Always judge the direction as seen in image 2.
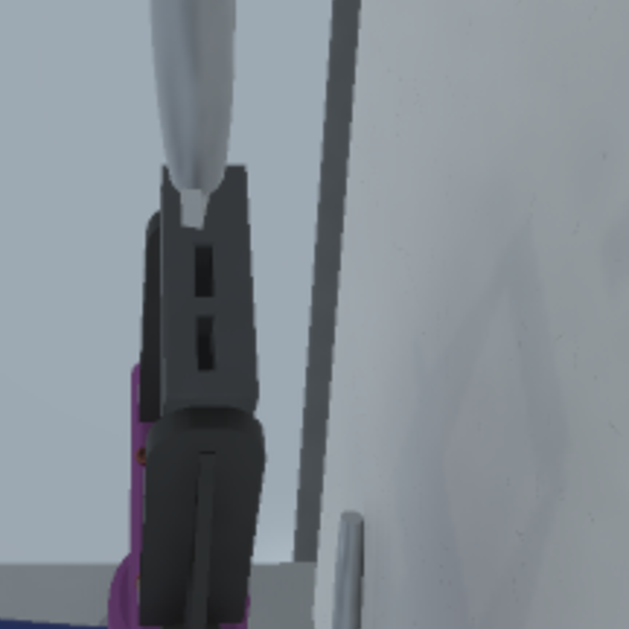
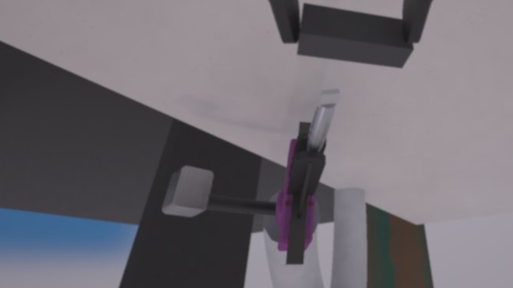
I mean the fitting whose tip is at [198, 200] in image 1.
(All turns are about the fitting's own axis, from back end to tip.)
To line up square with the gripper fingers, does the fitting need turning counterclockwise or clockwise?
clockwise
